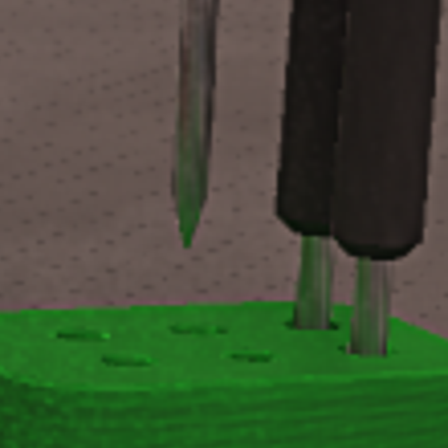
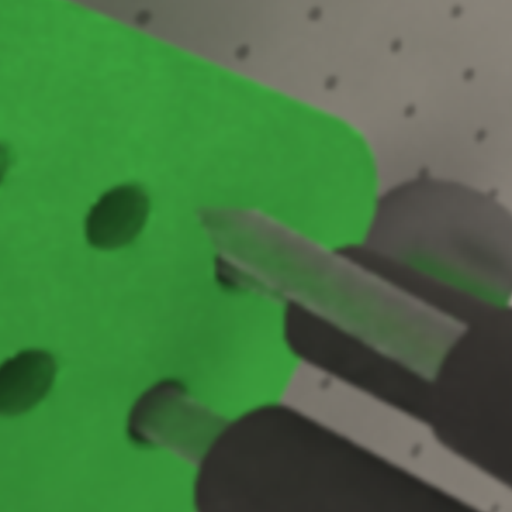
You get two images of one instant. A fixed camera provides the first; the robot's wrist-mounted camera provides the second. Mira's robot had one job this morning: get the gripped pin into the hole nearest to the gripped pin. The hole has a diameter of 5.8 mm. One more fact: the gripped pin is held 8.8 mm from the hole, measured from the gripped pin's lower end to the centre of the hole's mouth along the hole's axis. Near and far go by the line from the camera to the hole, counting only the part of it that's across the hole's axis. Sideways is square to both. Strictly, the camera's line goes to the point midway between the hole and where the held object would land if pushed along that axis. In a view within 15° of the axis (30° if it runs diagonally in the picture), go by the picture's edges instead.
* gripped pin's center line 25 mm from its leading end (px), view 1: (198, 32)
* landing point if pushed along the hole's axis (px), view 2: (136, 180)
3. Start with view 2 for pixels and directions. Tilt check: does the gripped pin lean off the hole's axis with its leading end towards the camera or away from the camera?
away
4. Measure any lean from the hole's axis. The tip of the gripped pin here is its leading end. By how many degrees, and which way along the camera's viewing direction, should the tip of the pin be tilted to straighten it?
2.1° toward the camera
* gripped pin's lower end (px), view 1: (186, 247)
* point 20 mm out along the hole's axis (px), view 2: (267, 291)
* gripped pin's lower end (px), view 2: (198, 210)
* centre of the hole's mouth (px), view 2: (121, 219)
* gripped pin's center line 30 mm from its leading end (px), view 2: (422, 338)
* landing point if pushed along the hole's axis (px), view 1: (180, 324)
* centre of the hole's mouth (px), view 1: (198, 329)
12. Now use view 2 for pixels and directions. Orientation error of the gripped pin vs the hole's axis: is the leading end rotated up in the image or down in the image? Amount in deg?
up, 2.6 degrees
